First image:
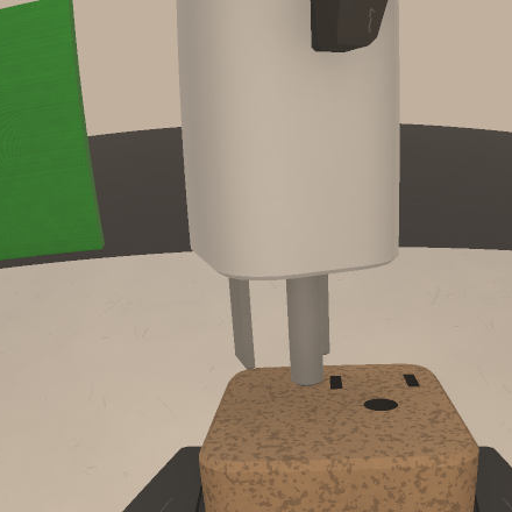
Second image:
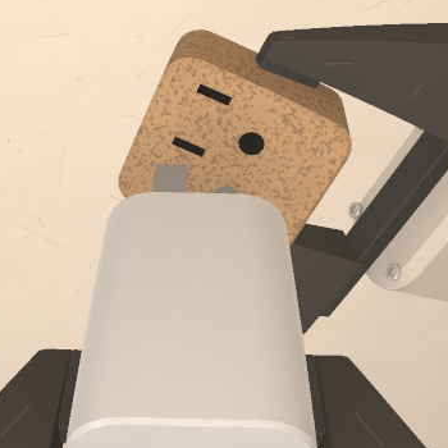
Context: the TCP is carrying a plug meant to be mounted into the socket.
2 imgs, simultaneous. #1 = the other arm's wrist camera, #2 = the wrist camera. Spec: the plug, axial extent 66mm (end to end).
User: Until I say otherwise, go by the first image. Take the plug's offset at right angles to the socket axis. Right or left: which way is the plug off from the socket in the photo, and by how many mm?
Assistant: Left, 13.1 mm

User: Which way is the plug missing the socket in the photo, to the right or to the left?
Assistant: It's missing it to the left.

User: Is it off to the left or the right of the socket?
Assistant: left

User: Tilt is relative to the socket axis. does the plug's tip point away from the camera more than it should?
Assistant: yes

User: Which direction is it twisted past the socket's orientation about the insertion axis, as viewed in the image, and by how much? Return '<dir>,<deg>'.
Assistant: counterclockwise,22
